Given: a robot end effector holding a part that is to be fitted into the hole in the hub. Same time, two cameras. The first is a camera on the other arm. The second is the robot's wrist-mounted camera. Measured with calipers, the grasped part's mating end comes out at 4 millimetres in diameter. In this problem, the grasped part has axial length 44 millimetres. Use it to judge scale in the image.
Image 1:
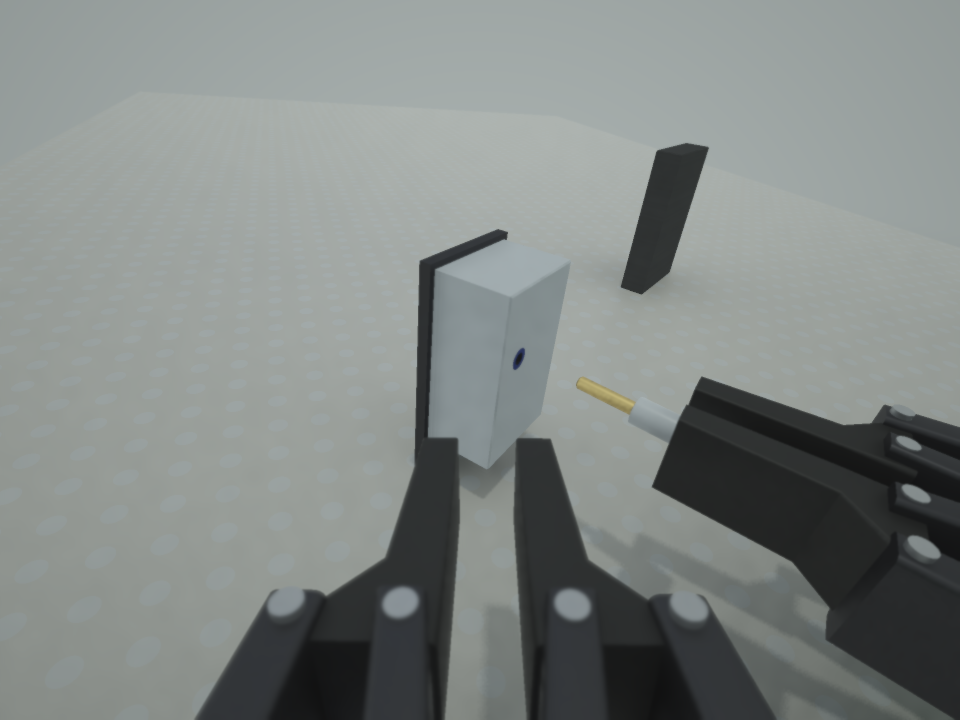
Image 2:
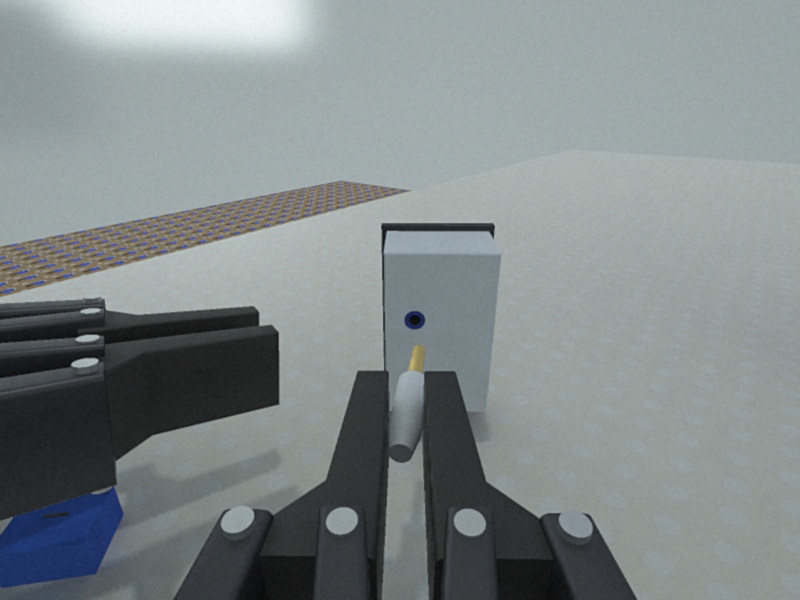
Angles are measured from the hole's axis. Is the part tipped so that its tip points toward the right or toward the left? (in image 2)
Its tip points toward the right.

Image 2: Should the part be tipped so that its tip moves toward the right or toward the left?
Its tip should move toward the left.

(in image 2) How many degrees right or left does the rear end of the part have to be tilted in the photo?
7° right.

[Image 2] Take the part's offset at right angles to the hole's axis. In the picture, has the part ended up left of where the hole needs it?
No

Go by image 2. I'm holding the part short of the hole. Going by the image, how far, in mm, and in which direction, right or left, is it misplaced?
1 mm, right

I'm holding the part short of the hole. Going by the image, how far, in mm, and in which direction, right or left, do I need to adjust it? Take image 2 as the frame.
1 mm, left
